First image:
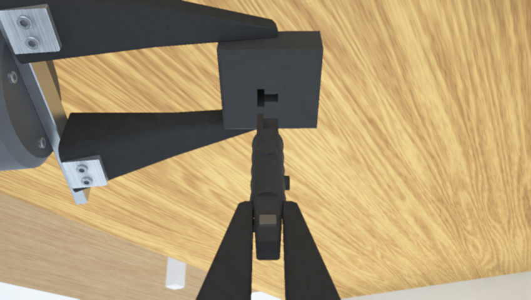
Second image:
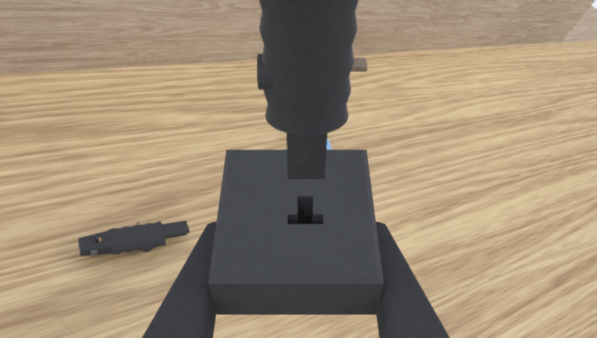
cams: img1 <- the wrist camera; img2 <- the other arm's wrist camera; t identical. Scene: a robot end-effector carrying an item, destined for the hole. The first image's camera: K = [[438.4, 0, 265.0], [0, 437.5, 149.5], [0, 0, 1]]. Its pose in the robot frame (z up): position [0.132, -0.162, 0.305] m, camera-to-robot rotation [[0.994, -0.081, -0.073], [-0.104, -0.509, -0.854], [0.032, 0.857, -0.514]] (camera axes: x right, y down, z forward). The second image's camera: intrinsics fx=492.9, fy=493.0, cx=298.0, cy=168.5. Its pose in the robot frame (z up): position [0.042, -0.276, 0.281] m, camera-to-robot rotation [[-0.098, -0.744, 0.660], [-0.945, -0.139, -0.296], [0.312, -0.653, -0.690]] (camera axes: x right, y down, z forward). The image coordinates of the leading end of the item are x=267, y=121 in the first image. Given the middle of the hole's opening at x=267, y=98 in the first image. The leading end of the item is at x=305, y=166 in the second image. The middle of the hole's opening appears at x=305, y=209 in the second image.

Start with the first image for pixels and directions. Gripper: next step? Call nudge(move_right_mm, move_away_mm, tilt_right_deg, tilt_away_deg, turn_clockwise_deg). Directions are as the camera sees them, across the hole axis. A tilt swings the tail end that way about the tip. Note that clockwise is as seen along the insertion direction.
nudge(0.0, 0.0, 0, 0, 0)
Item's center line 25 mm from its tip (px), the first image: x=267, y=161
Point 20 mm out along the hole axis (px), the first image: x=267, y=125
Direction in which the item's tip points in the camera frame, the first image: [0.00, -0.65, 0.76]
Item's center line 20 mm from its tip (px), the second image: x=307, y=101
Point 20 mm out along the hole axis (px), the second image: x=306, y=157
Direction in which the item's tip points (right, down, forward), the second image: [0.00, 0.66, 0.75]
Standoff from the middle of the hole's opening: 17.1 mm
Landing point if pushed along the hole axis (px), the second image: x=305, y=209
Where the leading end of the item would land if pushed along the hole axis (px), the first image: x=267, y=98

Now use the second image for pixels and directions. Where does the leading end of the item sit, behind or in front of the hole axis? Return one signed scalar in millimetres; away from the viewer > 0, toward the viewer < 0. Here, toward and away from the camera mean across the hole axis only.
0.0
